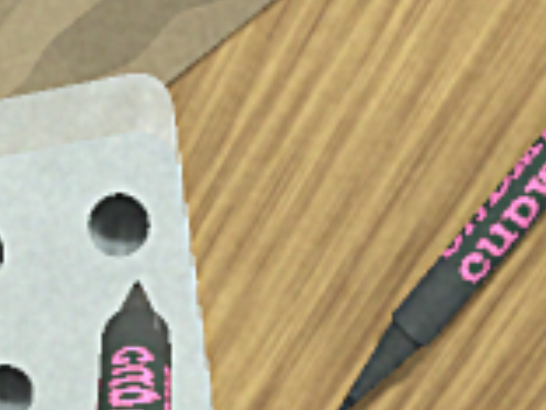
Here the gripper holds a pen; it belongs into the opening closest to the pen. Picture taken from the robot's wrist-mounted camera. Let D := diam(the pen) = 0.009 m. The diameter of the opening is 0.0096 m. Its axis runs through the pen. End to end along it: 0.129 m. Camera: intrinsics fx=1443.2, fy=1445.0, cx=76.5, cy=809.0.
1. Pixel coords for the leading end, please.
(137, 284)

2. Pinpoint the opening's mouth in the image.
(118, 225)

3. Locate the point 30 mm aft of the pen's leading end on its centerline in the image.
(135, 369)

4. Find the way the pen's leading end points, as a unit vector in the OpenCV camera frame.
[0.04, -0.64, 0.77]

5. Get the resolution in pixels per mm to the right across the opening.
6.4

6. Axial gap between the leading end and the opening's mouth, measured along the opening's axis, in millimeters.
25.5 mm

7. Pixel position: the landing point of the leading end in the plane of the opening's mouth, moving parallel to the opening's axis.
(137, 229)

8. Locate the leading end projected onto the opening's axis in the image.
(117, 280)

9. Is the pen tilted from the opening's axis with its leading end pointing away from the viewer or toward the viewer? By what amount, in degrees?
toward, 1°

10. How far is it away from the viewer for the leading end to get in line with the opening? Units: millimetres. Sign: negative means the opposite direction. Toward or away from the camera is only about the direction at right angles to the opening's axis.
-0.5

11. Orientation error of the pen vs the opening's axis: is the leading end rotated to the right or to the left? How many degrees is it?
0°

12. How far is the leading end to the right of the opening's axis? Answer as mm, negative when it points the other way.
2.9

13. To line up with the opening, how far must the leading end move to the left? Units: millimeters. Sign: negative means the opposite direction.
2.9
